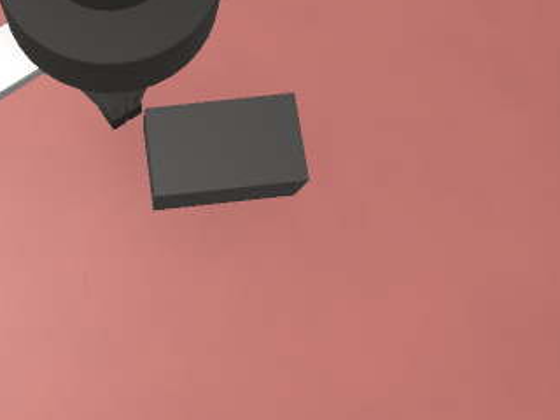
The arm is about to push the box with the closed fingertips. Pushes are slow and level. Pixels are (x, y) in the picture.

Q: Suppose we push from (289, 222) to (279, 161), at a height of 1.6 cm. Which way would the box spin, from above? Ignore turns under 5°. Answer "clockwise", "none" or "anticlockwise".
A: anticlockwise
